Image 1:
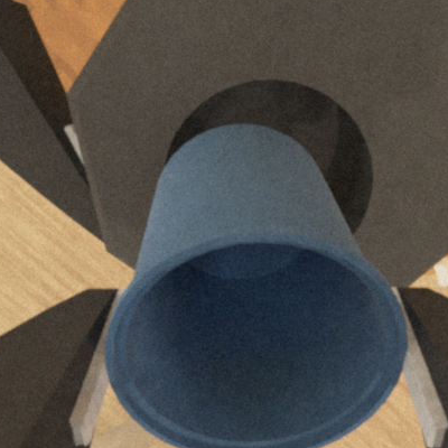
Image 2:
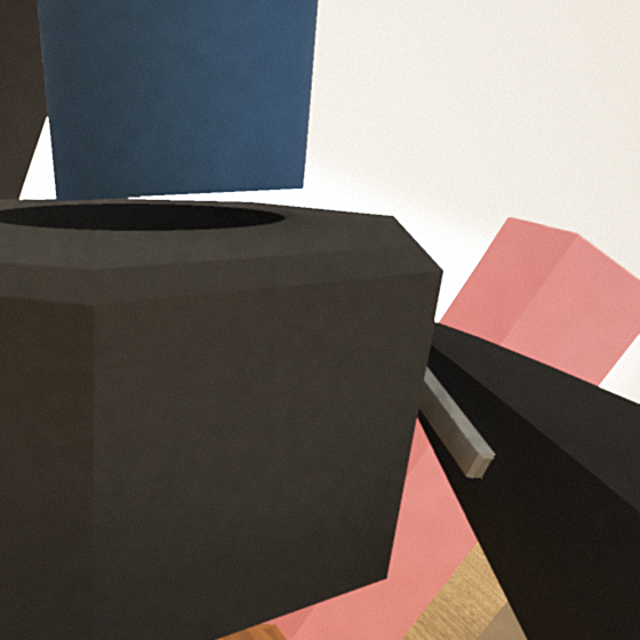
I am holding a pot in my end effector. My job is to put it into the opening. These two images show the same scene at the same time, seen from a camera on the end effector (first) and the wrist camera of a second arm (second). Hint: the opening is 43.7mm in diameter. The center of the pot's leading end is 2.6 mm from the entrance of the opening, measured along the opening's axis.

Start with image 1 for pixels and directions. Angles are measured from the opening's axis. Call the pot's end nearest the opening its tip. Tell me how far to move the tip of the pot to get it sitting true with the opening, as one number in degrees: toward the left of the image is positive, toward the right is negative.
-4°
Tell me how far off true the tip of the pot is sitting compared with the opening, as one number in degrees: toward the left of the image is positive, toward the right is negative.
4°
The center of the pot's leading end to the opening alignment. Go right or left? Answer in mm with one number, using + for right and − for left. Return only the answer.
5.5
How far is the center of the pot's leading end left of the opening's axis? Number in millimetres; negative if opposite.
5.5
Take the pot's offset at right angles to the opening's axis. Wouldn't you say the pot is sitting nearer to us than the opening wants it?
No
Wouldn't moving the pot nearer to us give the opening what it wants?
Yes
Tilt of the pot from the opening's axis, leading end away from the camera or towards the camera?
Towards
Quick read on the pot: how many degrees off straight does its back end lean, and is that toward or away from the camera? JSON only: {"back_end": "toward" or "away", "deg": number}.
{"back_end": "away", "deg": 2}
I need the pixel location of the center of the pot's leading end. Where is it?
(240,209)
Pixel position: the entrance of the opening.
(267,189)
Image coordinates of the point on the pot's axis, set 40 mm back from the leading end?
(253,328)
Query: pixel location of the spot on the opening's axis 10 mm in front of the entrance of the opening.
(268,209)
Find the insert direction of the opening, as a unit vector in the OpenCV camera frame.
[0.03, -0.56, 0.83]
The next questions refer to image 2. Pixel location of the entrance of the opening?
(132,213)
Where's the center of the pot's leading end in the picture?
(175,195)
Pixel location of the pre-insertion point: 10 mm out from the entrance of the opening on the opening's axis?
(133,143)
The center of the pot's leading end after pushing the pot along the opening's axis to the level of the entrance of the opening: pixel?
(174,213)
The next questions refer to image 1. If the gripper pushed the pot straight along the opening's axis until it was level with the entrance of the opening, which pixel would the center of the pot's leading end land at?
(241,203)
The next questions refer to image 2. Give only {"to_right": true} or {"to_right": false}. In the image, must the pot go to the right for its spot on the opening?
{"to_right": false}
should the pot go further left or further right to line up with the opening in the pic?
further left
